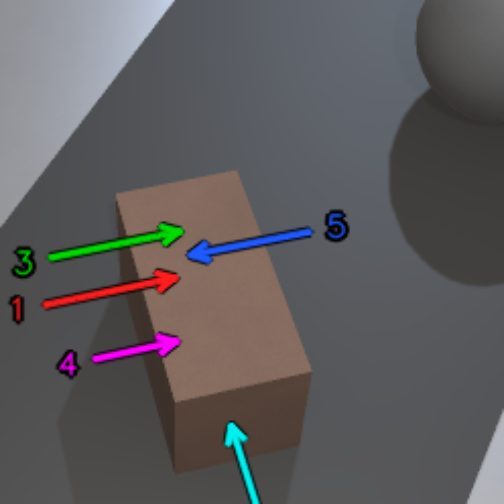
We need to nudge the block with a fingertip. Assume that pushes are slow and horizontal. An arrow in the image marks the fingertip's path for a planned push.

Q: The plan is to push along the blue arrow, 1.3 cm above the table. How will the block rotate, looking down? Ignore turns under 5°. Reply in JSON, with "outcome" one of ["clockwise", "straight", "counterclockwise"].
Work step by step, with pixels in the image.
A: The push goes from (309, 231) to (190, 255).
In the image, it goes mostly left.
The center of mass is at (206, 318). Projected to the push's height, it's at (206, 336).
The push's line passes above the center of mass.
Pushing left, above the center of mass, turns it counterclockwise.
Answer: {"outcome": "counterclockwise"}
